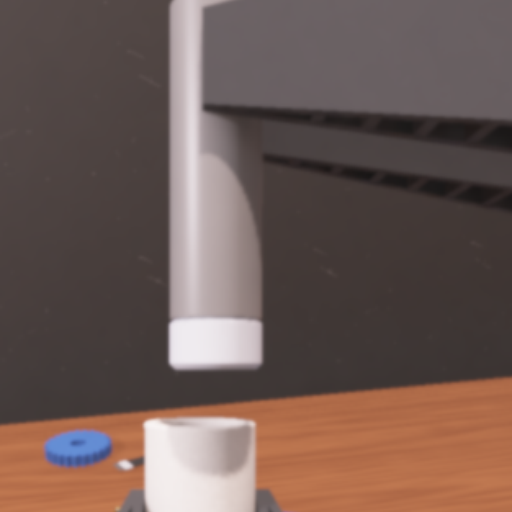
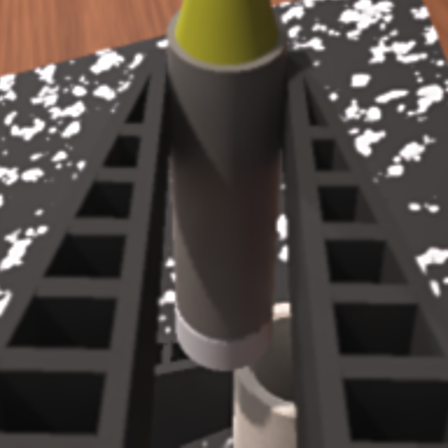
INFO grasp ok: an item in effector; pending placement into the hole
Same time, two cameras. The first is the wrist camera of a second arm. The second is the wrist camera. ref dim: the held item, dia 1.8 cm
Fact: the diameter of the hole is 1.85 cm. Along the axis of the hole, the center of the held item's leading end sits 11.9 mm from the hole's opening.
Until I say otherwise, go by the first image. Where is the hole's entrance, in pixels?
(200, 422)
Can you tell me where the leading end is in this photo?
(215, 368)
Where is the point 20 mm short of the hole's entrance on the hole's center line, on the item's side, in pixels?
(200, 331)
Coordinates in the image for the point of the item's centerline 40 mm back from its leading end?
(216, 163)
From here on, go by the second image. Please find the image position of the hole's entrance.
(297, 355)
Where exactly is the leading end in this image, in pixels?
(224, 328)
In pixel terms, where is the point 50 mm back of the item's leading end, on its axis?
(226, 128)
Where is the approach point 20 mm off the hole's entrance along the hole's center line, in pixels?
(302, 287)
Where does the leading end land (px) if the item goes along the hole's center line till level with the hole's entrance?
(224, 368)
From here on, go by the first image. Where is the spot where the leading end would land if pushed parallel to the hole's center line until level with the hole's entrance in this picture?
(215, 428)
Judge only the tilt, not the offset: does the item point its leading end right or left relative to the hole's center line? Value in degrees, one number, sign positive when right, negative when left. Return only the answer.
0
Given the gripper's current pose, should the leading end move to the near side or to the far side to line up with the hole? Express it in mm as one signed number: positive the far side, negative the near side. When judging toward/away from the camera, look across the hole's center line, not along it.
14.2
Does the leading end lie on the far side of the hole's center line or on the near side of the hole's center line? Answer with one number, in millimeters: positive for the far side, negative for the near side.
-14.2
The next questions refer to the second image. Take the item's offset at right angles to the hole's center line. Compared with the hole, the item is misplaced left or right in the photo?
Left
